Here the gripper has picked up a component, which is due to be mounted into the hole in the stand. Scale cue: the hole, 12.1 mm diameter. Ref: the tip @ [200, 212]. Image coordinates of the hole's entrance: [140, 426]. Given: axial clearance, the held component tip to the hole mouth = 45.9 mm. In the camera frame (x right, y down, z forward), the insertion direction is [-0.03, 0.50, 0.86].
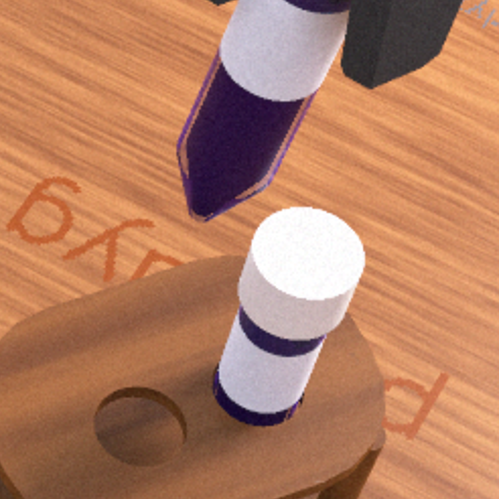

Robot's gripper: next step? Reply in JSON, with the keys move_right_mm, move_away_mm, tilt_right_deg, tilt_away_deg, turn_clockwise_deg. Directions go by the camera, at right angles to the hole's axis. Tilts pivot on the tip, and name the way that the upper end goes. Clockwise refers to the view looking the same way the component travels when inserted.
{"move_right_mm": 0.6, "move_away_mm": -0.4, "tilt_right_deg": -5, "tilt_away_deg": -3, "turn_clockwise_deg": 0}
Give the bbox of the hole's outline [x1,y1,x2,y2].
[93, 386, 187, 466]
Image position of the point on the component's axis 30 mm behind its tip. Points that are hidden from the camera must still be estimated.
[282, 37]
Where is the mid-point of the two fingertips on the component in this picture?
[305, 30]
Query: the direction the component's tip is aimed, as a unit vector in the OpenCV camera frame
[-0.13, 0.51, 0.85]
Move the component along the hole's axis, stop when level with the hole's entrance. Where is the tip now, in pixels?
[136, 422]
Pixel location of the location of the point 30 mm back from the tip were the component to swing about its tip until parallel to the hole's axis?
[252, 38]
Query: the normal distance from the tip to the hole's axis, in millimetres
1 mm
